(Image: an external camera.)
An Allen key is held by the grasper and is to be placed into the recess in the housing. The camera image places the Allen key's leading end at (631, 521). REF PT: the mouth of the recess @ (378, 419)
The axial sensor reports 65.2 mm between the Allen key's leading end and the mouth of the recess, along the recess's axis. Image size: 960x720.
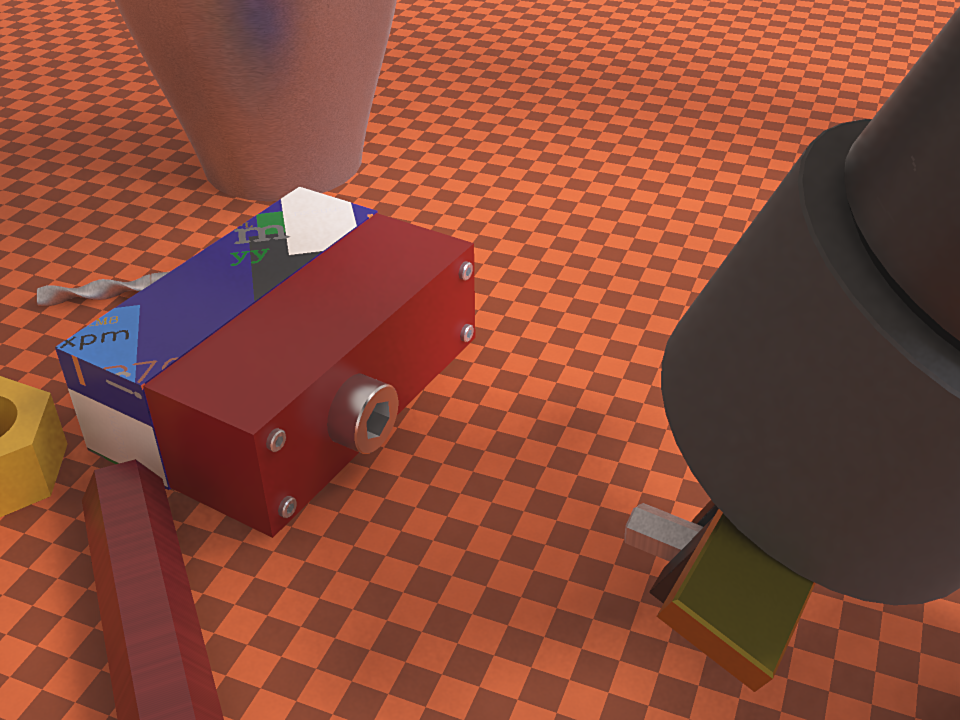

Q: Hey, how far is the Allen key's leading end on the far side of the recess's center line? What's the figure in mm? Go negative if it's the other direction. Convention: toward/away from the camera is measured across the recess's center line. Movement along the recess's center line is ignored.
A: -1

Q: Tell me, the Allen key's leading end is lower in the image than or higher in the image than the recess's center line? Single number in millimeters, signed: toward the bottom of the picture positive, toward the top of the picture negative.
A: 0

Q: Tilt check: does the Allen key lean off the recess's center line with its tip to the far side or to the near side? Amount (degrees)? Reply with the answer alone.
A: 0°

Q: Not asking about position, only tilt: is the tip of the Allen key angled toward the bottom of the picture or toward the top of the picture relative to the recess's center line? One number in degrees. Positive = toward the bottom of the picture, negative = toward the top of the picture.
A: 0

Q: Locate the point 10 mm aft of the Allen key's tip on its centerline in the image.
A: (676, 540)

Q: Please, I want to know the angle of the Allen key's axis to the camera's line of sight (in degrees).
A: 76°

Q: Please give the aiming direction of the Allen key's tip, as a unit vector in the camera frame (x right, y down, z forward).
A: [-0.86, -0.31, 0.41]

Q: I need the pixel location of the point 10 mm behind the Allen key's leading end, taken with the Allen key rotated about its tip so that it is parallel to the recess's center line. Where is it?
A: (676, 540)
